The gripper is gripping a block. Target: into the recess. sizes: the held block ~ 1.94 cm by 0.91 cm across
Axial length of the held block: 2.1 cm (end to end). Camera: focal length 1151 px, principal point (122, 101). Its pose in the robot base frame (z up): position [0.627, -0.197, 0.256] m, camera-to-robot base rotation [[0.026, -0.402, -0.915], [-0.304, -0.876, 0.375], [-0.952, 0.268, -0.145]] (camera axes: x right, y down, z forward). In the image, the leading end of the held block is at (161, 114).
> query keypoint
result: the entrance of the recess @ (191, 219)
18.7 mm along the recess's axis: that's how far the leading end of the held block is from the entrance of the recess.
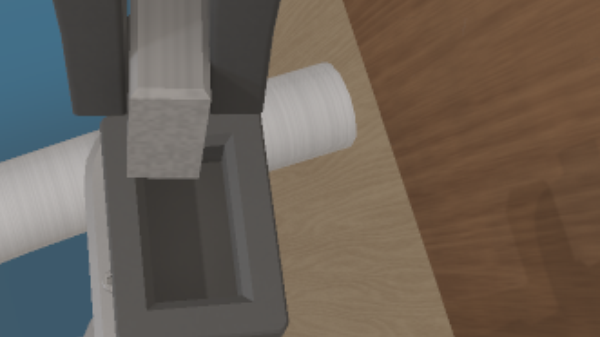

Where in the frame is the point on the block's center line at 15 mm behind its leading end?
(167, 52)
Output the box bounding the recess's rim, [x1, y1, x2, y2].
[141, 141, 243, 300]
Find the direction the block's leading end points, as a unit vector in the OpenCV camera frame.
[-0.01, 0.51, 0.86]
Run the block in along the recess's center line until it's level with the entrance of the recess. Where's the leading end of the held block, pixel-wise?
(160, 163)
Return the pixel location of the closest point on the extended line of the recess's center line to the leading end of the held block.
(196, 176)
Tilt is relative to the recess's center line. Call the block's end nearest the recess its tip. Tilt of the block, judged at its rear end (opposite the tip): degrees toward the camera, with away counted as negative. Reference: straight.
-8°
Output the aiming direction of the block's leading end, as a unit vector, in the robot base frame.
[-0.99, -0.12, 0.02]
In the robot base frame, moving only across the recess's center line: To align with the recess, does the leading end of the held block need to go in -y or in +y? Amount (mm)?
9.4 mm -y
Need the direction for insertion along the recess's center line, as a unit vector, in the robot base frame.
[-1.00, 0.00, -0.05]
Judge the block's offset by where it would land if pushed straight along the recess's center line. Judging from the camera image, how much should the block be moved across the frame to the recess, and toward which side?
5.1 mm toward the right
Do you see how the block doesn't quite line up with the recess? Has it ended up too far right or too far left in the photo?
It's ended up too far left.
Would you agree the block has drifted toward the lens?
No
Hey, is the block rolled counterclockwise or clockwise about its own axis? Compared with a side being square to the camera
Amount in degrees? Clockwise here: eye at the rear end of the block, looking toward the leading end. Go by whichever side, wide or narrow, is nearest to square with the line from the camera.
5° counterclockwise
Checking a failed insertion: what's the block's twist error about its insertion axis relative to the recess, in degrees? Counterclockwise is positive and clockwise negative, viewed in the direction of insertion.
-5°
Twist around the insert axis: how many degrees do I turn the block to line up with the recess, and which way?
5°, counterclockwise
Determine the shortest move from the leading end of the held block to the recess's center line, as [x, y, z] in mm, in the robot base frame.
[0.1, -9.4, -1.5]
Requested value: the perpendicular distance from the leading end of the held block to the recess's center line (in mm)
9.5
